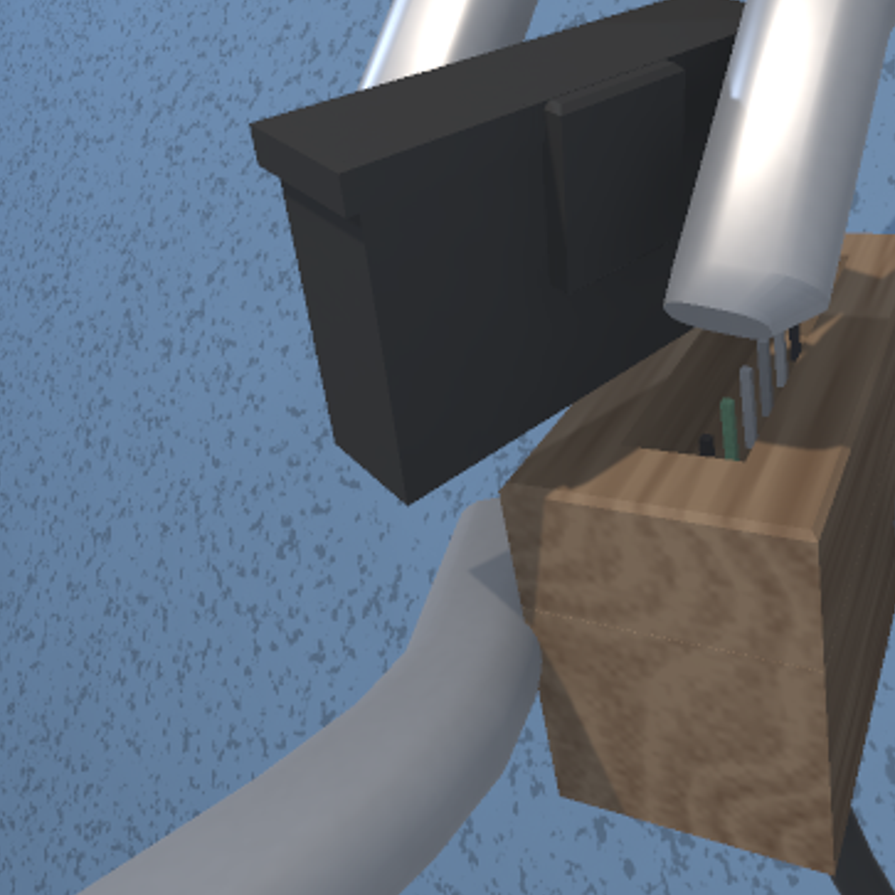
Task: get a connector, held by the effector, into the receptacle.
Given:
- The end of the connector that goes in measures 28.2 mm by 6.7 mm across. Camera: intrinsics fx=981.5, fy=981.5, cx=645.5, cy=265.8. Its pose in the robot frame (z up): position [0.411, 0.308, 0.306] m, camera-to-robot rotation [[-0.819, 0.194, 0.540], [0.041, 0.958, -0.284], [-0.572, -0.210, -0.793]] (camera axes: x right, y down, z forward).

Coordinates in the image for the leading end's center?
(571, 360)

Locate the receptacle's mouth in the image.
(753, 334)

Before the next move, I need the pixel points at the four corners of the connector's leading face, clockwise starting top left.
(335, 447), (684, 256), (759, 291), (408, 511)

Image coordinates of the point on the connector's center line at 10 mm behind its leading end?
(565, 214)

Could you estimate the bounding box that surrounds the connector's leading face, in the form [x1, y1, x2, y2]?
[335, 256, 759, 511]

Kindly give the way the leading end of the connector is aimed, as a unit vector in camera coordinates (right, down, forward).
[-0.01, 0.86, 0.52]

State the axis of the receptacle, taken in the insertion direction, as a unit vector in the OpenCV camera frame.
[0.11, 0.92, 0.38]

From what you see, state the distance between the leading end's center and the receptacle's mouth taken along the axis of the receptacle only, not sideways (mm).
3.1

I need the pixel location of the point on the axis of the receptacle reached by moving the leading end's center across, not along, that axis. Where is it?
(750, 293)

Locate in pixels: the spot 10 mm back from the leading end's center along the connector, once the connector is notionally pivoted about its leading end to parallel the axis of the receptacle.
(547, 205)

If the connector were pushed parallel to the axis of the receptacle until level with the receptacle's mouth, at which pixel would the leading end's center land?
(578, 404)

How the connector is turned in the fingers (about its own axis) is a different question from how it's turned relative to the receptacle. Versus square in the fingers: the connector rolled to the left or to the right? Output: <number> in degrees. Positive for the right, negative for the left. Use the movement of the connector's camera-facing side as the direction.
-24

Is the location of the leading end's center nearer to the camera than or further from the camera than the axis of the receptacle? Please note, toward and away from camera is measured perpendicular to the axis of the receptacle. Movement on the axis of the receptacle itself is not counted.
nearer

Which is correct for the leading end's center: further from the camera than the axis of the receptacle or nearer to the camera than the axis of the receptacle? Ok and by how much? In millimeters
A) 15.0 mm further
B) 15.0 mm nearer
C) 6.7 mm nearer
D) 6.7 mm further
C

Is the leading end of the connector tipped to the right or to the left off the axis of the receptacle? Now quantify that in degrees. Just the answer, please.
6 deg left

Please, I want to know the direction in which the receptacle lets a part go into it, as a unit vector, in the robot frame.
[0.30, 0.77, -0.56]

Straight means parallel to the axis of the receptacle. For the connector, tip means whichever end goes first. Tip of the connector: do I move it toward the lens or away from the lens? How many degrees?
Toward the lens, 9°

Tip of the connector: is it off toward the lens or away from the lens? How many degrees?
Away from the lens, 9°

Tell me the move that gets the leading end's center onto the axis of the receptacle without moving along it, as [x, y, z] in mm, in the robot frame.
[-6.9, -5.0, -10.6]

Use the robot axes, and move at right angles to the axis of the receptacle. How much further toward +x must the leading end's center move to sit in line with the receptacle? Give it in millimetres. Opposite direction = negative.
-6.9

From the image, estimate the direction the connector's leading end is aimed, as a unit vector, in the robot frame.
[0.45, 0.67, -0.59]

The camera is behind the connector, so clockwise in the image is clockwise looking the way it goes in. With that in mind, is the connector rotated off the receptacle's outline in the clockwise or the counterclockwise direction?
It's rotated off in the clockwise direction.
